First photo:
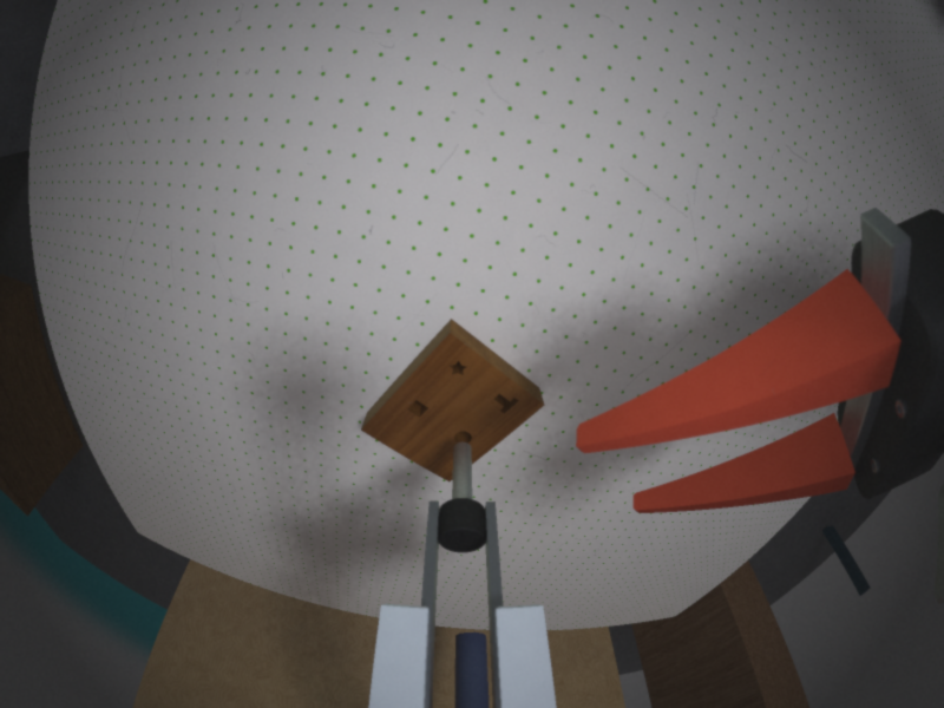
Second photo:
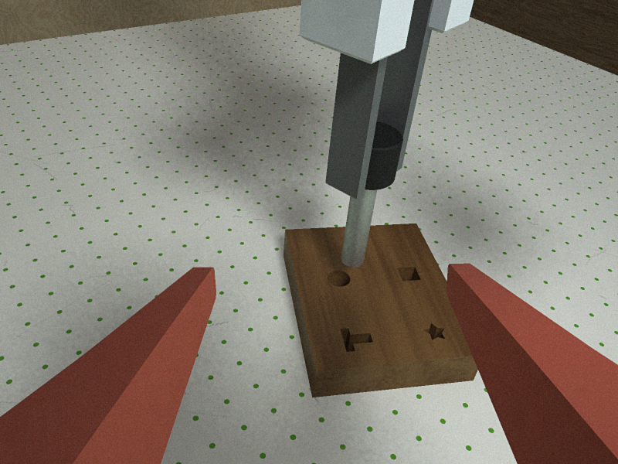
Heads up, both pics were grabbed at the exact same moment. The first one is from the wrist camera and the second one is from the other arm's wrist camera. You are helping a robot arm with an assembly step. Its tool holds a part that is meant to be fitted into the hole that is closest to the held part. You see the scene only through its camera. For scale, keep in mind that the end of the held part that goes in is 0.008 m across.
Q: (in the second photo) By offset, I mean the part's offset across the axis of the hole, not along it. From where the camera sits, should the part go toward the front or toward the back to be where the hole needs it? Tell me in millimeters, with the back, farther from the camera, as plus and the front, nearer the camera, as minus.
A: +2 mm
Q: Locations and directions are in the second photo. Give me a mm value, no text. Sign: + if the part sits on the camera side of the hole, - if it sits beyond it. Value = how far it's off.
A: 2
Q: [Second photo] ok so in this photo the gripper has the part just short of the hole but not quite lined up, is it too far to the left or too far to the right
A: too far to the right
